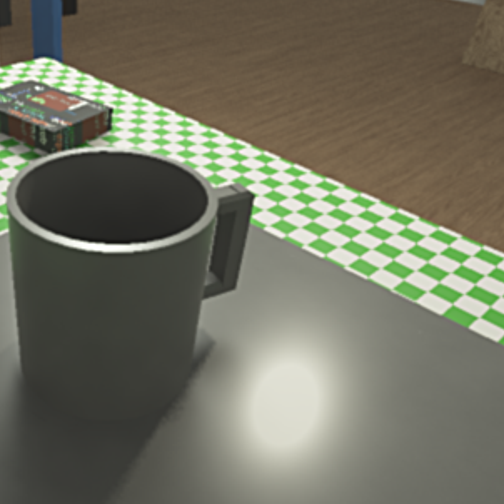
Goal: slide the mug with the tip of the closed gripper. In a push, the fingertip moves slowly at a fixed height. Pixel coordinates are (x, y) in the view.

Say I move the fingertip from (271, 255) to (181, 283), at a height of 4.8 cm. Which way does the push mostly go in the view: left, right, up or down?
left

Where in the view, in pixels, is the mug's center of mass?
(120, 290)

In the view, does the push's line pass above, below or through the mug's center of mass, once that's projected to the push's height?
Below it

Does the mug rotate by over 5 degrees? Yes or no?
Yes
